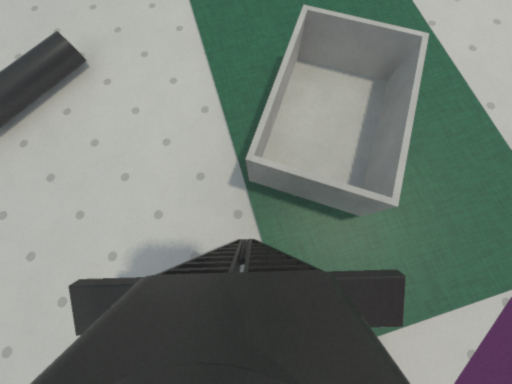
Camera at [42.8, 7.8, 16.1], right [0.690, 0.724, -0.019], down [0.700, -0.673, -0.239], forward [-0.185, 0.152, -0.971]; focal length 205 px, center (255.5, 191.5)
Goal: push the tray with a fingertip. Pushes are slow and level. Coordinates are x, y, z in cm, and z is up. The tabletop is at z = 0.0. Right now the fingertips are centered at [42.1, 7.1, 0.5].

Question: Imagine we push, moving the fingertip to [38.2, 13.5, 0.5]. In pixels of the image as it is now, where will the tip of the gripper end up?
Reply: [270, 151]

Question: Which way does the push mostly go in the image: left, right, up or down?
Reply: up

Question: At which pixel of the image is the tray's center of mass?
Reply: [330, 117]

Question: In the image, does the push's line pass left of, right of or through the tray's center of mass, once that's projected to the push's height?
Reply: Left of it

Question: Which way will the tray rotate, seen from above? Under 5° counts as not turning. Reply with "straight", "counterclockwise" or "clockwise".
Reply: clockwise
